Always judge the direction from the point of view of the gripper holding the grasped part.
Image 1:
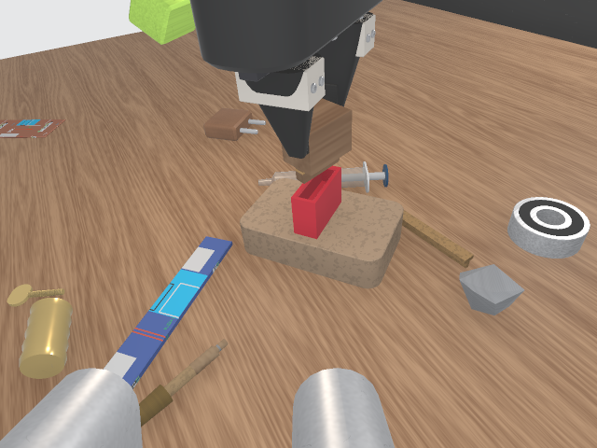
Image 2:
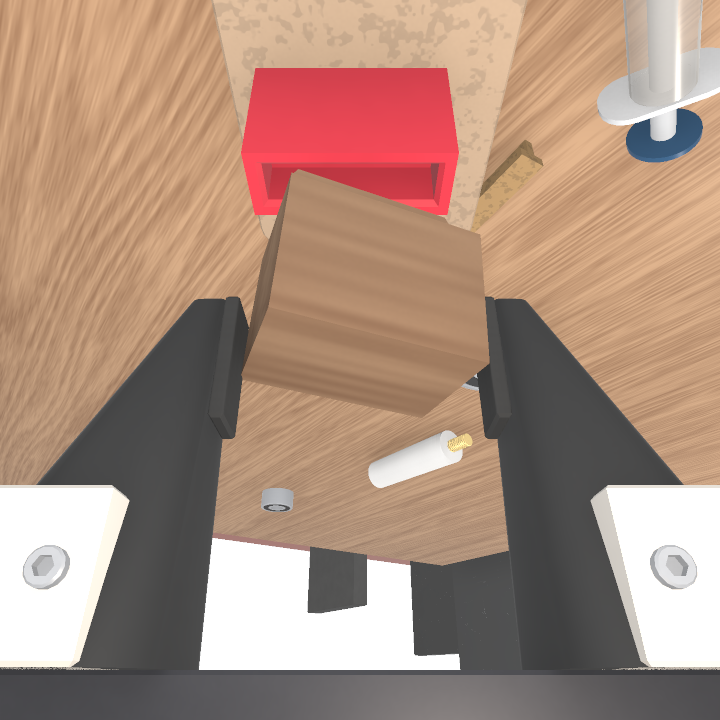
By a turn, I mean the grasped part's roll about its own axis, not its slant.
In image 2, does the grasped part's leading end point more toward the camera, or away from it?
away

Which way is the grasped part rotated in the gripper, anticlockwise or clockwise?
clockwise

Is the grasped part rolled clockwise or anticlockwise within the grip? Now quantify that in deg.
clockwise, 21°
